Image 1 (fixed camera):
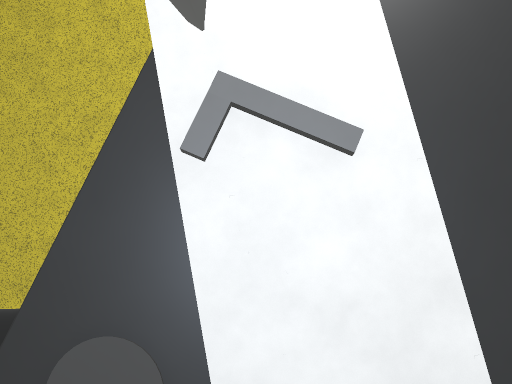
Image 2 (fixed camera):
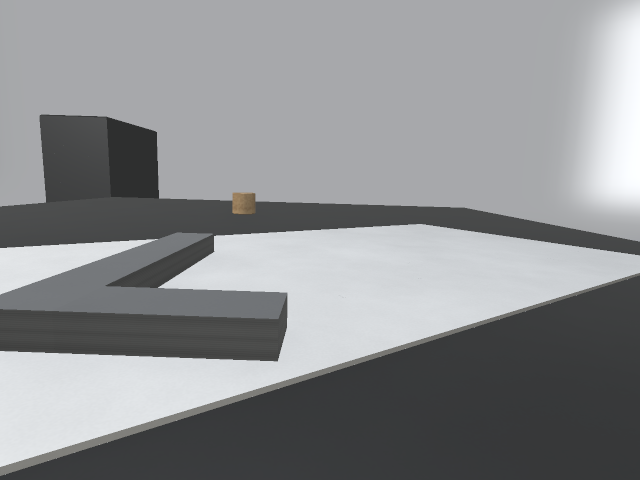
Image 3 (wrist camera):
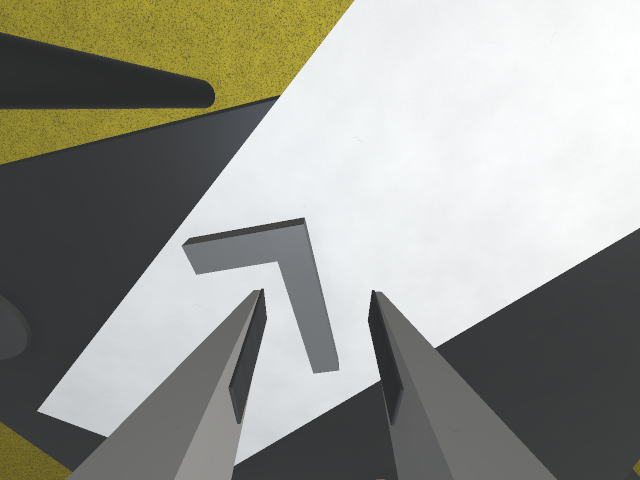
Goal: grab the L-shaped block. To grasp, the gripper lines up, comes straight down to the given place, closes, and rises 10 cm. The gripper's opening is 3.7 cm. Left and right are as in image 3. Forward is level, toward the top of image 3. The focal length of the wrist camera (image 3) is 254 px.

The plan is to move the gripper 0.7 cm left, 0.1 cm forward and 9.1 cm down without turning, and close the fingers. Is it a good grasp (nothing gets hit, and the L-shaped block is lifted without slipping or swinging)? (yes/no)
no

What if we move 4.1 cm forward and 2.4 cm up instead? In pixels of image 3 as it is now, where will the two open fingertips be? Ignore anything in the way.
[222, 228] and [408, 231]
